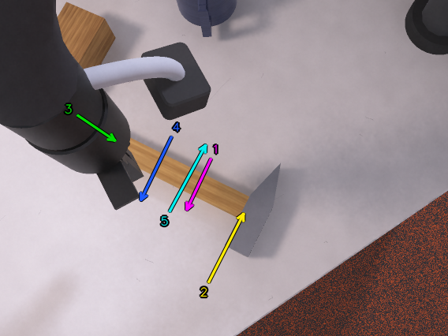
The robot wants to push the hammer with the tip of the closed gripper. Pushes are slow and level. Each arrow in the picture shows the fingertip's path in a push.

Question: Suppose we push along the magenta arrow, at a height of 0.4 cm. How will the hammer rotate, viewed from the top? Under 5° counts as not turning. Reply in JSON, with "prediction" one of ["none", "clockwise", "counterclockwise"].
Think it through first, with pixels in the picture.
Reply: The push goes from (210, 159) to (186, 209).
In the picture, it goes mostly down.
The center of mass is at (245, 211).
The push's line passes left of the center of mass.
Pushing down, left of the center of mass, turns it counterclockwise.
Answer: {"prediction": "counterclockwise"}
